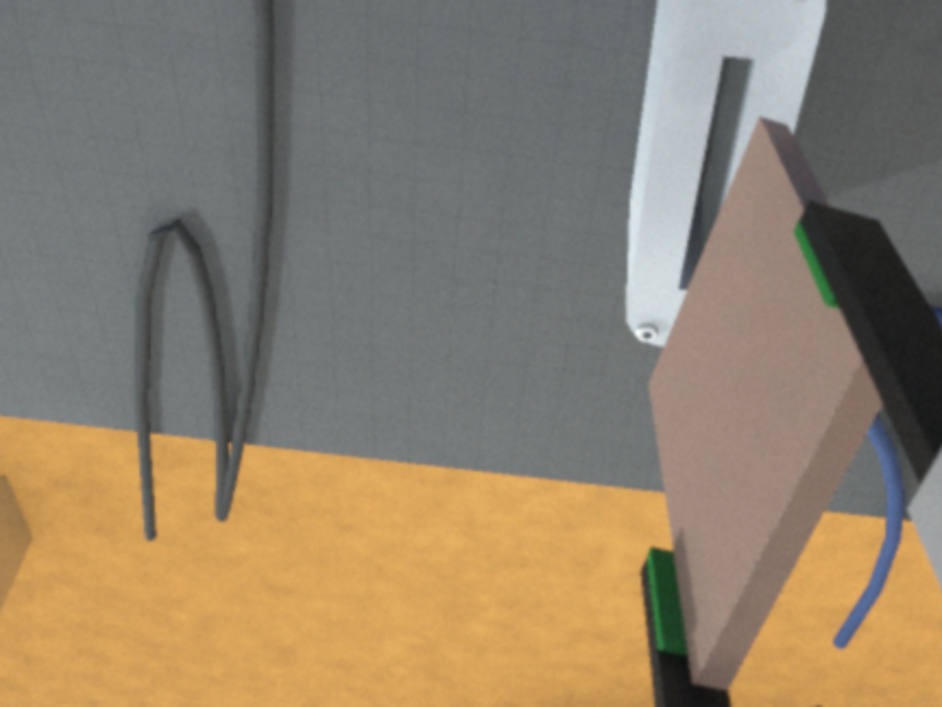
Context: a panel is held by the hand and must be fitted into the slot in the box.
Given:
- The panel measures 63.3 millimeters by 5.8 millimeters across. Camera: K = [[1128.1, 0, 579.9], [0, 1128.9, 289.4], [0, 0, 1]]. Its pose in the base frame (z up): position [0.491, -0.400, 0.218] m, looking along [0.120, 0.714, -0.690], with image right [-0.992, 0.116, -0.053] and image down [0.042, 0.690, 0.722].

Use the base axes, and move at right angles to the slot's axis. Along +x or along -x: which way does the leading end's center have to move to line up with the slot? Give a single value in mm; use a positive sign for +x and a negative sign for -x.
-0.5
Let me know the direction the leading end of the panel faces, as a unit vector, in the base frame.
[0.11, 0.28, -0.95]
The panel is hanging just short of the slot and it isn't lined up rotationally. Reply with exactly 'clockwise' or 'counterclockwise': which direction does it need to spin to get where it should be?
counterclockwise
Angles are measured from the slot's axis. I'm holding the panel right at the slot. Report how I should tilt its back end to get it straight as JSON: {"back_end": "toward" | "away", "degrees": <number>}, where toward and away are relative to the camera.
{"back_end": "away", "degrees": 16}
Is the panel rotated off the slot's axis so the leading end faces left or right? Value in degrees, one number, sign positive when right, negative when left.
-7
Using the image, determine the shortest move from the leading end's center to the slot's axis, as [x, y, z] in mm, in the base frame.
[-0.5, -6.3, 0.0]
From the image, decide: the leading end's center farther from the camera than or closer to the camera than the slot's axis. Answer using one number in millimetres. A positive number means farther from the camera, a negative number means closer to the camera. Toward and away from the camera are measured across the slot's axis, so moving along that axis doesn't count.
+6.3
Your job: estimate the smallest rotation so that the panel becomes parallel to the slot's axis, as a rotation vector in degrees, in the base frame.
[-16, 7, 0]
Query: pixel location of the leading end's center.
[713, 261]
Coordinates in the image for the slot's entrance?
[713, 185]
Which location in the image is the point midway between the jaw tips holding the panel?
[748, 408]
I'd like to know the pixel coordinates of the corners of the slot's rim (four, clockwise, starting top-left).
[723, 55], [755, 58], [704, 291], [677, 289]
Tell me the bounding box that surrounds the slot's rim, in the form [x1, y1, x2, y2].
[677, 55, 755, 291]
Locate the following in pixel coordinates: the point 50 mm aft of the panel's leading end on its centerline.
[754, 404]
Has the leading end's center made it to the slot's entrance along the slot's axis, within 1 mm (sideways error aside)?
no
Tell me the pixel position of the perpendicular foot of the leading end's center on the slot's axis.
[715, 238]
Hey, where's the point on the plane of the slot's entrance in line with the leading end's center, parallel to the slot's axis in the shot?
[711, 208]
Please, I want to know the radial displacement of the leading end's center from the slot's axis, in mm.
6.4 mm
